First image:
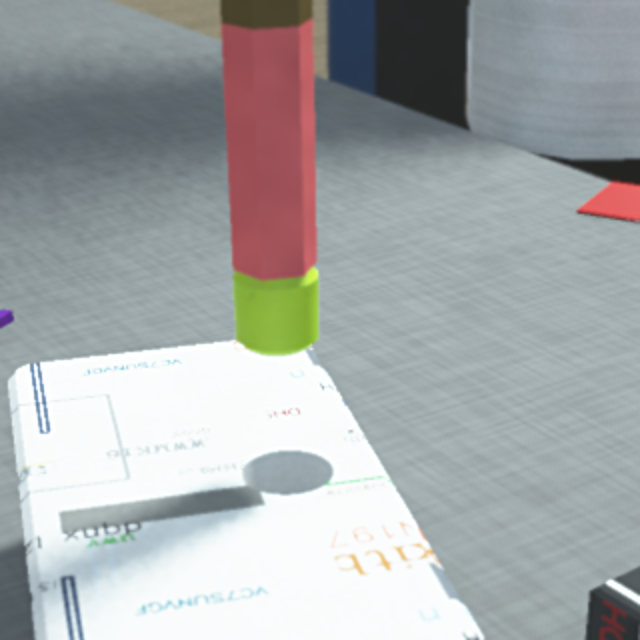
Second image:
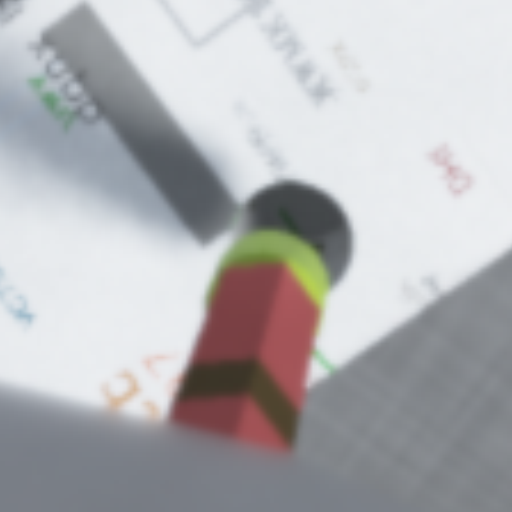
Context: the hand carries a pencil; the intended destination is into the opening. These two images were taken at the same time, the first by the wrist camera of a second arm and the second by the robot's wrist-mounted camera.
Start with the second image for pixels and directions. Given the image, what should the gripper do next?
It's lined up and straight, so push it straight in.
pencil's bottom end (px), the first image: [277, 343]
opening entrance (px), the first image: [287, 472]
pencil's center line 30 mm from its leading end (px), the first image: [268, 63]
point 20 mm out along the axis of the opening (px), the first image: [282, 309]
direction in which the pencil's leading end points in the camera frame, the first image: [0.01, 0.88, 0.47]
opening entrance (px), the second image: [292, 242]
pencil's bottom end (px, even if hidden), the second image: [271, 285]
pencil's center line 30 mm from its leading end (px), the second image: [236, 400]
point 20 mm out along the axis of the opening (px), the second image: [273, 304]
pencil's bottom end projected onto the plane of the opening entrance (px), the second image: [286, 236]
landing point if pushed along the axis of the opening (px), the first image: [282, 473]
